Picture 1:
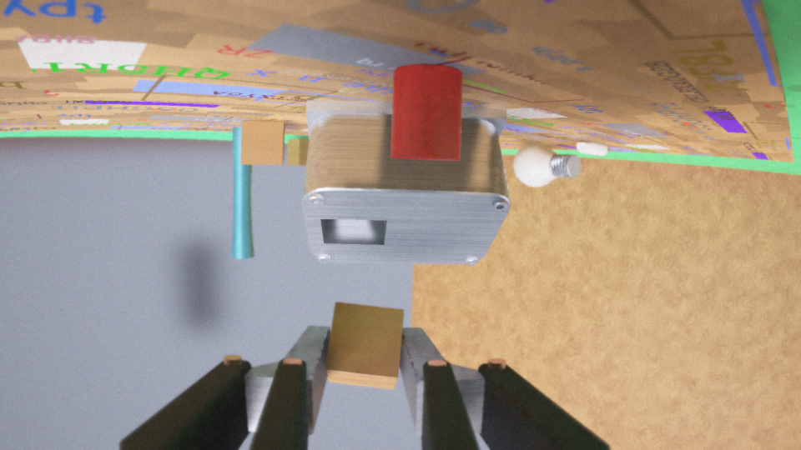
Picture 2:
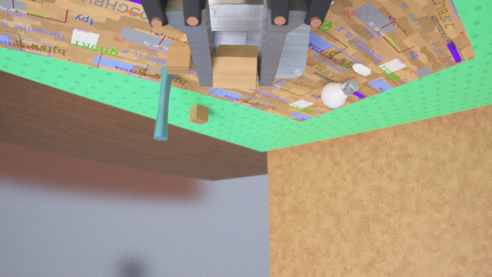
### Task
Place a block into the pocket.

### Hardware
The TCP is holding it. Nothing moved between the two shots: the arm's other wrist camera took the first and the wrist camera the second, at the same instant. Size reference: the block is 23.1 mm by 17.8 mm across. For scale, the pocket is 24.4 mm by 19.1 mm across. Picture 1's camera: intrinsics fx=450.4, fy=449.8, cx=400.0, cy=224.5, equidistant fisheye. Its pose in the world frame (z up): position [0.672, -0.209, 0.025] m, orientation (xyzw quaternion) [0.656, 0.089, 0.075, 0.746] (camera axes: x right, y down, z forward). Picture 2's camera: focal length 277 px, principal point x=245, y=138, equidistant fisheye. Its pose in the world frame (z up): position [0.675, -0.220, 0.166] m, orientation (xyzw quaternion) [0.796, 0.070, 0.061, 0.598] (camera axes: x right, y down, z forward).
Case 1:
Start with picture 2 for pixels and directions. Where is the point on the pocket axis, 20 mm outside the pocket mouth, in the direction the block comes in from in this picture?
x=228, y=52

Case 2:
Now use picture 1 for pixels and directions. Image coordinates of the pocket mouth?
x=353, y=232

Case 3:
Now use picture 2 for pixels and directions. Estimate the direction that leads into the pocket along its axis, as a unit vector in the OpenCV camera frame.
[-0.03, -0.59, 0.81]

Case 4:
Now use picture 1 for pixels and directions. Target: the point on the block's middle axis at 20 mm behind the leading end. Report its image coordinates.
x=362, y=369

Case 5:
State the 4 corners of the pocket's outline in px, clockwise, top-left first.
x=320, y=218, x=387, y=220, x=384, y=244, x=323, y=243

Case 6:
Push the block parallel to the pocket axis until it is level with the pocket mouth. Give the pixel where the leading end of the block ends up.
x=370, y=232

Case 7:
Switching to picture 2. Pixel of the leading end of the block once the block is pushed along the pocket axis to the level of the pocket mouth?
x=238, y=43

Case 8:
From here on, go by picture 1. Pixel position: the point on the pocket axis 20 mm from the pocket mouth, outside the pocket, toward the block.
x=352, y=280

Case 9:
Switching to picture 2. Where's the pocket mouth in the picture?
x=229, y=43

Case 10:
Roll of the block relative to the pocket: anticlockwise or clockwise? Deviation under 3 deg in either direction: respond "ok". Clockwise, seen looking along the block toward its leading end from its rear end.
ok

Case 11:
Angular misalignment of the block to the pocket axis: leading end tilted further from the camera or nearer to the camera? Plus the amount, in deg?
Further, 2 deg

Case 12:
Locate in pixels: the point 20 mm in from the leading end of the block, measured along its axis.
x=235, y=70

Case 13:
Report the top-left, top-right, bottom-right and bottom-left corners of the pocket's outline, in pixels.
x=211, y=30, x=247, y=30, x=246, y=56, x=212, y=56

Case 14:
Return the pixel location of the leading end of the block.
x=239, y=59

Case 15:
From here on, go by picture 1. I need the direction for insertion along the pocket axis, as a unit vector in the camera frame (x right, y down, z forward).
[-0.02, -0.86, 0.51]

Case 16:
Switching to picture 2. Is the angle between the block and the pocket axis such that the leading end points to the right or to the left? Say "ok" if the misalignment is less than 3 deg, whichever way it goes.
Right

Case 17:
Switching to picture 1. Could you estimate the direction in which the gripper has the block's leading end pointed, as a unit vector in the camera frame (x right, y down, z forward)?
[0.08, -0.84, 0.54]

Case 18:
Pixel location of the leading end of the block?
x=369, y=314

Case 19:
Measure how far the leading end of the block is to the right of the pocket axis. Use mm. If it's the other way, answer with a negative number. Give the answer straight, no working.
6.3
